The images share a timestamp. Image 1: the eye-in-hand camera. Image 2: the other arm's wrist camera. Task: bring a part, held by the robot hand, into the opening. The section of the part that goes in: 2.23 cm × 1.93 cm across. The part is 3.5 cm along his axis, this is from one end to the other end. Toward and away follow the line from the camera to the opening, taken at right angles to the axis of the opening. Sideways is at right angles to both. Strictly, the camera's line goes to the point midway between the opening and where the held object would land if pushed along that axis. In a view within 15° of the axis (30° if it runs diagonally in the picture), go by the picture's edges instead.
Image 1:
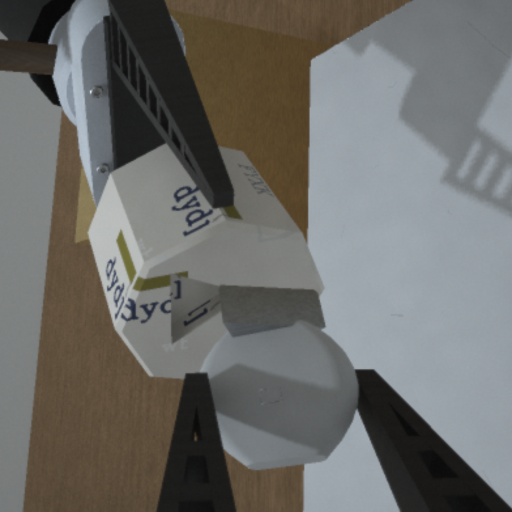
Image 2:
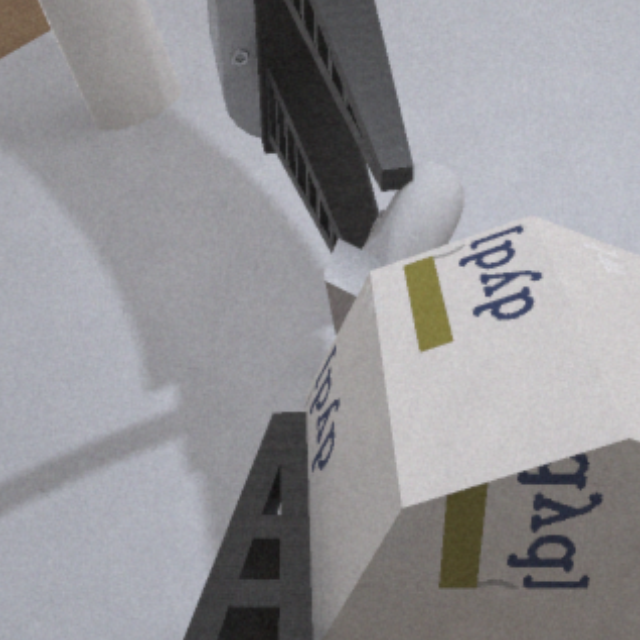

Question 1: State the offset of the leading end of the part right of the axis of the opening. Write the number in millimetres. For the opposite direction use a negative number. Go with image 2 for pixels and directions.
-15.5
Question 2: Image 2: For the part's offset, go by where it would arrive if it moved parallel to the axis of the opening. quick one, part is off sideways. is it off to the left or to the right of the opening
to the left
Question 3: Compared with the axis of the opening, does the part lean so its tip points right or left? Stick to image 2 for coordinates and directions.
left
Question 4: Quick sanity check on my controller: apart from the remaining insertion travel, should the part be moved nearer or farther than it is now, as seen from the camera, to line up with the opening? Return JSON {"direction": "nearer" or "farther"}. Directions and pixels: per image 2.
{"direction": "nearer"}
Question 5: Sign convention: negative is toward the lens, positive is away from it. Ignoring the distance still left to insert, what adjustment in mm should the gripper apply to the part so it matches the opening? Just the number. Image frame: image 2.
-6.1
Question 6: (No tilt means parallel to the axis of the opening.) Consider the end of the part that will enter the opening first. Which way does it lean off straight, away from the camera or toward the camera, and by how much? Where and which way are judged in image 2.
Away from the camera, 7.8°
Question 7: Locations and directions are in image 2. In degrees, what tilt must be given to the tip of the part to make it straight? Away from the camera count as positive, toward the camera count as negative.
-7.8°
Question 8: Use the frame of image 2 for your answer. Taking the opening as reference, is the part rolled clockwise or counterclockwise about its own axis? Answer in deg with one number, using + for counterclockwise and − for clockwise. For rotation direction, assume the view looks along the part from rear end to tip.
21.9
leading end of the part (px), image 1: (259, 300)
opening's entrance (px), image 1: (198, 305)
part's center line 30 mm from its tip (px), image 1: (282, 437)
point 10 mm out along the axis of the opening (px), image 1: (210, 333)
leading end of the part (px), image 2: (372, 334)
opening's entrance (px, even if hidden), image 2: (483, 348)
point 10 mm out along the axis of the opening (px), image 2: (471, 306)
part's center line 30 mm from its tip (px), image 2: (412, 213)
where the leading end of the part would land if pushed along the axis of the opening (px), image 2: (380, 402)
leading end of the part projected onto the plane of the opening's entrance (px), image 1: (234, 256)
